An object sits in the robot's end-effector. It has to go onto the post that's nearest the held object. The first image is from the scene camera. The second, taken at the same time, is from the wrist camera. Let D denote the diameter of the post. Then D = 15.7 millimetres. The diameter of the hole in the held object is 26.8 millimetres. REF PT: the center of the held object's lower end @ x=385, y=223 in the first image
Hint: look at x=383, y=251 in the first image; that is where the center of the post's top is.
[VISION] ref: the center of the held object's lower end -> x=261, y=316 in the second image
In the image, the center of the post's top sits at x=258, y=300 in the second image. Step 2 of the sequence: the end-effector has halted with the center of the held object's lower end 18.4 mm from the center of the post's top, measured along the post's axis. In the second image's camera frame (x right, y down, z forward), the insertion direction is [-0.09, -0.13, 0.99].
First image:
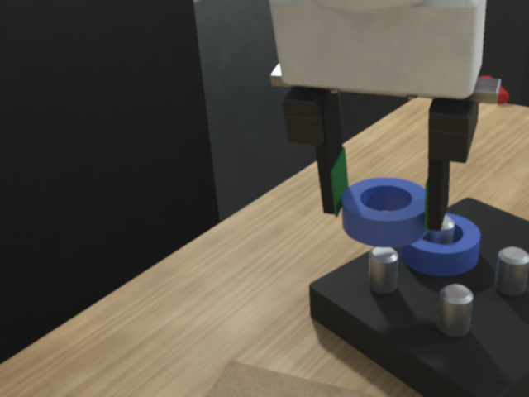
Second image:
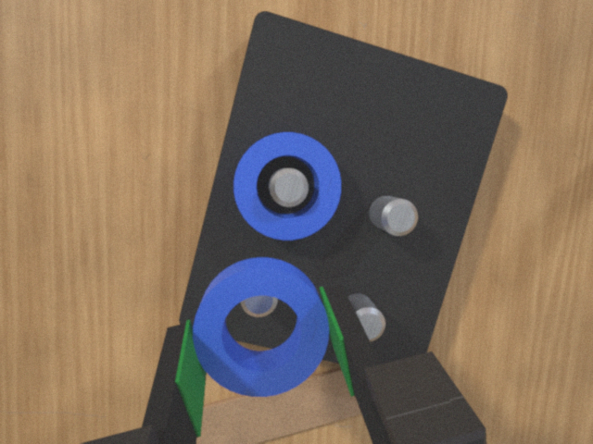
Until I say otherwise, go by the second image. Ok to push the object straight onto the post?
Yes. It's lined up and straight, so push it straight on.
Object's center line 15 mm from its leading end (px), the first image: x=385, y=199
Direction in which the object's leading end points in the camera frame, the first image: [0.07, 0.87, 0.49]
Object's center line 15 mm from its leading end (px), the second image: x=261, y=332
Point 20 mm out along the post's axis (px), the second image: x=258, y=317
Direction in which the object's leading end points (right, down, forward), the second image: [-0.09, -0.14, 0.99]
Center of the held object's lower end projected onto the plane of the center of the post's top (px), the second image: x=261, y=301
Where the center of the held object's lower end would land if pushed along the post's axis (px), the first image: x=384, y=252
